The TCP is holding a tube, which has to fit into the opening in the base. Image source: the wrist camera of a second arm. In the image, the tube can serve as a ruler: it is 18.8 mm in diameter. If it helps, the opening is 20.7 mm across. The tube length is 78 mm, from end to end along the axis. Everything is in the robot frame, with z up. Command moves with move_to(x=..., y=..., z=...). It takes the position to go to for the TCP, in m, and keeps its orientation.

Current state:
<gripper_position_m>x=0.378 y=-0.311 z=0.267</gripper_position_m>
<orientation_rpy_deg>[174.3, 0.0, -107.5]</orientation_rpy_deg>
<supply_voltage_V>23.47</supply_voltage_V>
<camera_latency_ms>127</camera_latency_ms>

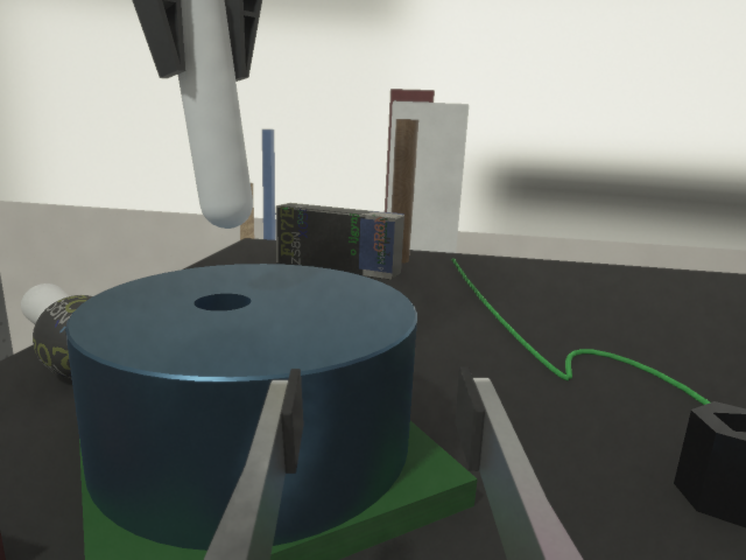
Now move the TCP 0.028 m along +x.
move_to(x=0.406, y=-0.311, z=0.267)
